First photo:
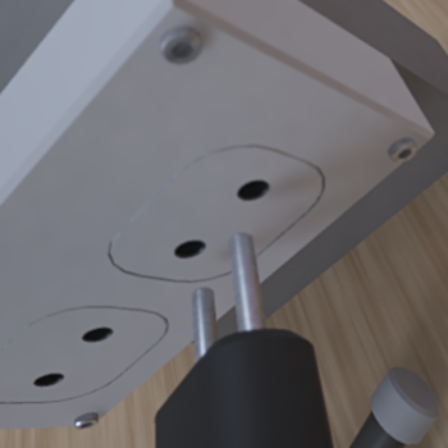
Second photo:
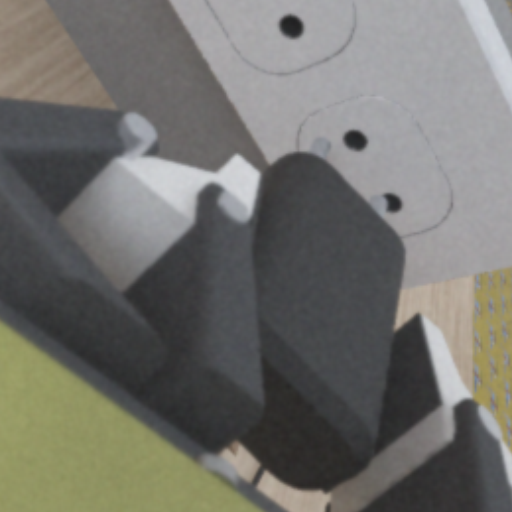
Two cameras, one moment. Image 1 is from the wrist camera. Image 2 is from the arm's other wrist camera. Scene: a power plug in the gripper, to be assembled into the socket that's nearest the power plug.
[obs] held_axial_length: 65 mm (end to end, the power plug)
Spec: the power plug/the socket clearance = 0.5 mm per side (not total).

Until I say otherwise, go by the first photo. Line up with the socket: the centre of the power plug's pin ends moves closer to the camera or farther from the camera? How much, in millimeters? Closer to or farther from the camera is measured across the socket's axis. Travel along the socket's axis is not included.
5.1 mm closer
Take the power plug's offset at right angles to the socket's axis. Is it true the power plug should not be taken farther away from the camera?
Yes
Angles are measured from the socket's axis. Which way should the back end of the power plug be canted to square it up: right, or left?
It should be canted right.
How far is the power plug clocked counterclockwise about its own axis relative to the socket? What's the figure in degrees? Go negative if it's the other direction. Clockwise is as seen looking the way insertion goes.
17
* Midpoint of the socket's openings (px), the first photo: (220, 220)
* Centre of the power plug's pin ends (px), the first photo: (220, 265)
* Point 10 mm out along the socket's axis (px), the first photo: (232, 268)
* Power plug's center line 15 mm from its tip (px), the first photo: (228, 347)
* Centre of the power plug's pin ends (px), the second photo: (350, 173)
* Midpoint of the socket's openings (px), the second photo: (373, 172)
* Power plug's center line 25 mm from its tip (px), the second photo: (326, 234)
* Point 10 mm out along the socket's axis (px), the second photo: (365, 197)
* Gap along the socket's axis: 6.1 mm
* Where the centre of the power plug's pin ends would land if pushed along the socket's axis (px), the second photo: (355, 159)
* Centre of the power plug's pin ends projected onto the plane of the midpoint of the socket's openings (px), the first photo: (214, 237)
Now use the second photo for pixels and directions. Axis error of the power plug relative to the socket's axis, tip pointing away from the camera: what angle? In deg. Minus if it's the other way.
6
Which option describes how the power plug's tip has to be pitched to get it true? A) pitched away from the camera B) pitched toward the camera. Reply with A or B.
B
